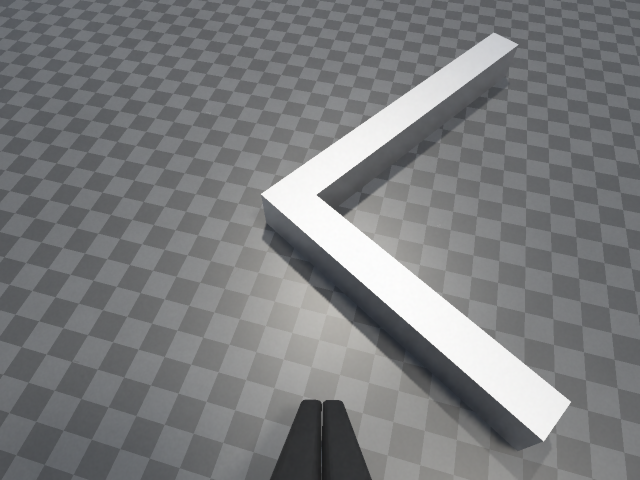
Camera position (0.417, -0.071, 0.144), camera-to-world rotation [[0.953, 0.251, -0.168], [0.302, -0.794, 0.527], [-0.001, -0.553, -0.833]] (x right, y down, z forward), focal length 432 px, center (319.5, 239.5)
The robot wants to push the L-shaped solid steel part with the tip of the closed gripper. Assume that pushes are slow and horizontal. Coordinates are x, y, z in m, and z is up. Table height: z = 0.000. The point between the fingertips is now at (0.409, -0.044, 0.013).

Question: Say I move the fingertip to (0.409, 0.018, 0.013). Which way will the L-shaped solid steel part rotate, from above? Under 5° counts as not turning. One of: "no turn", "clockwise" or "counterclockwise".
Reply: no turn
